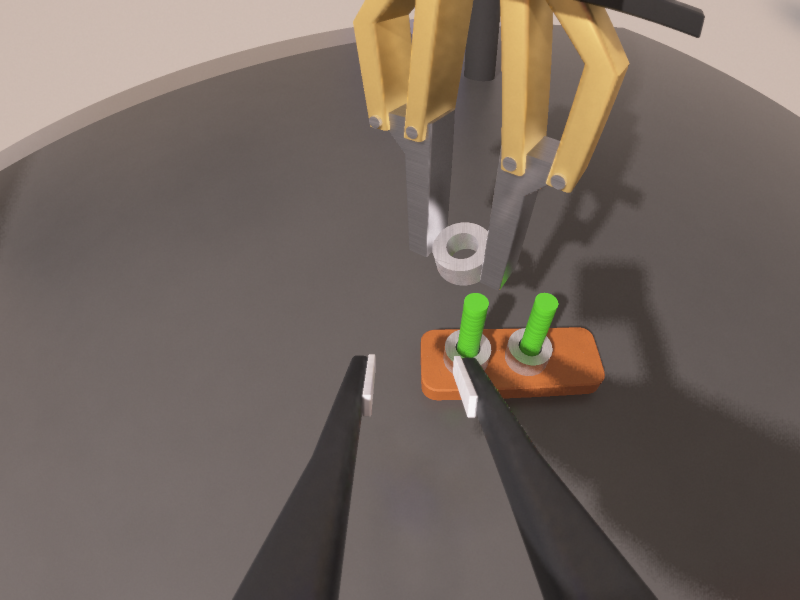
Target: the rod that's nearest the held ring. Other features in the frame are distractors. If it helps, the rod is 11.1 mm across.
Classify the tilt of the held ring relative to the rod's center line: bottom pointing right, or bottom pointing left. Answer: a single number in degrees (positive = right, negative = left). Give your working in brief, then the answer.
Bottom at (465, 261)
10 mm back along its center line: (462, 246)
If it were straight, that would be at (467, 242)
The difference has a component of 4.6 px left
At about 2.56 px/mm, that's 4.6 / 2.56 = 1.8 mm
Its upper end leans asin(1.8 / 10) = 10° that way, so its bottom points right
Answer: 10
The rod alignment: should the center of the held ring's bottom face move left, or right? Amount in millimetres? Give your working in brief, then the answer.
Bottom at (465, 261), rod at (476, 302)
Gap along the axis ≈ 22.5 mm
Pushed straight on, it lands at (460, 298)
Its miss has a component of 16.4 px left
Scale that way ≈ 2.24 px/mm
Offset = 16.4 / 2.24 = 7.3 mm
Answer: 7.3 mm right
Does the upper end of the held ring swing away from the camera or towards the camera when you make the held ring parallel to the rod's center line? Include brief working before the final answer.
Bottom at (465, 261)
10 mm back along its center line: (462, 246)
If it were straight, that would be at (467, 242)
The difference has a component of 3.7 px towards the camera
At about 1.66 px/mm, that's 3.7 / 1.66 = 2.2 mm
Its upper end leans asin(2.2 / 10) = 13° that way, so its bottom points away from the camera
Answer: Away
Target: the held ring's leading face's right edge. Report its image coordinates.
(494, 262)
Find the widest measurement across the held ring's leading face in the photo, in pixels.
58
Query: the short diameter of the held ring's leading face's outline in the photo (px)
47
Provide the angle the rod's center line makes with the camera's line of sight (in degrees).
42
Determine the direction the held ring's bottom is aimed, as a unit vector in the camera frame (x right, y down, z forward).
[0.24, 0.50, 0.83]
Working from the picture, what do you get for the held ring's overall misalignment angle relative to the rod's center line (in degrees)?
17
